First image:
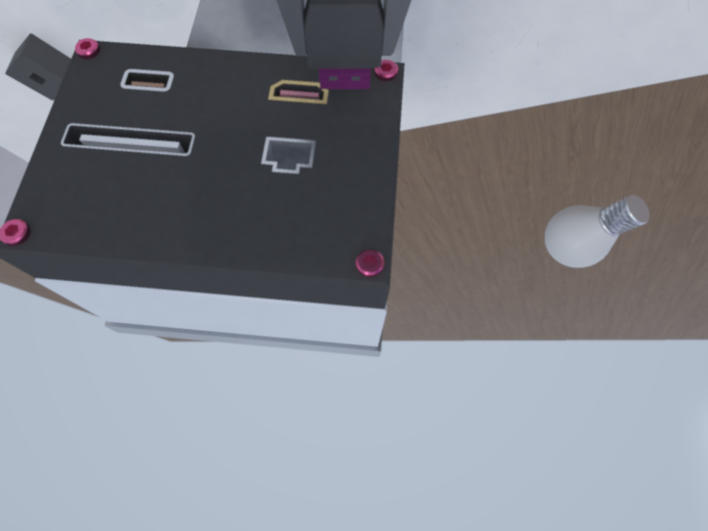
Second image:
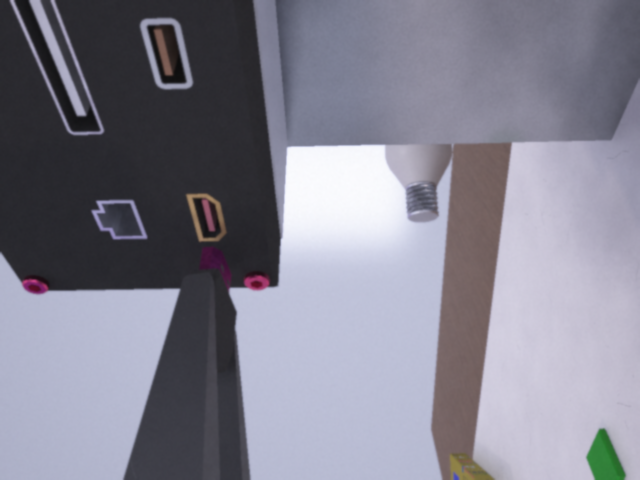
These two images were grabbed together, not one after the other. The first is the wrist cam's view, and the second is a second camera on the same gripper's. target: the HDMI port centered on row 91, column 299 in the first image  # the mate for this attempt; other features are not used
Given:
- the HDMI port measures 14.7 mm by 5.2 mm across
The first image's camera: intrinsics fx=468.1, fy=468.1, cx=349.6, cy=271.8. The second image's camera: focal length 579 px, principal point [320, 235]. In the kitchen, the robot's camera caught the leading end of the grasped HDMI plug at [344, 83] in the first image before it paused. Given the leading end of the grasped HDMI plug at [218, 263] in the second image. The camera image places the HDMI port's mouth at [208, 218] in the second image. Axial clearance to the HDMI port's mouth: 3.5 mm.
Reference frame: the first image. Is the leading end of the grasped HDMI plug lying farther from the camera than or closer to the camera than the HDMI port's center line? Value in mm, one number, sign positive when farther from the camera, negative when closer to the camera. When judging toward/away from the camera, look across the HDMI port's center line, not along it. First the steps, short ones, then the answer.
The first image: tip at [344, 83], HDMI port at [299, 91]
The second image: tip at [218, 263], HDMI port at [208, 218]
Let g be the gap along the axis, d the offset away from the first image's camera, and s the offset to the right in the first image
s ≈ 13.3 mm
In the first image it looks 0.7 mm out along the axis: 0.68 g + 0.73 d - 0.05 s = 0.7
In the second image it looks 11.1 mm out along the axis: 0.74 g - 0.3 d + 0.6 s = 11.1
Solving: g = 3.6 mm, d = -1.5 mm
Final answer: -1.5
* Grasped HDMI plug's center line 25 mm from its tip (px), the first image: [343, 4]
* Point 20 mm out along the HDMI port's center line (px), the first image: [291, 34]
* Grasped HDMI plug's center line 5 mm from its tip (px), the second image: [216, 278]
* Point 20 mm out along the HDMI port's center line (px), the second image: [197, 283]
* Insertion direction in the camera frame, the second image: [0.00, -0.75, 0.66]
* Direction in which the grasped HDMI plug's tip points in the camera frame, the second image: [0.00, -0.75, 0.66]
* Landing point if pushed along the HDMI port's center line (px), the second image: [220, 252]
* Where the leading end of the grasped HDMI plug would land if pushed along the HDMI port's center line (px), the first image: [344, 92]
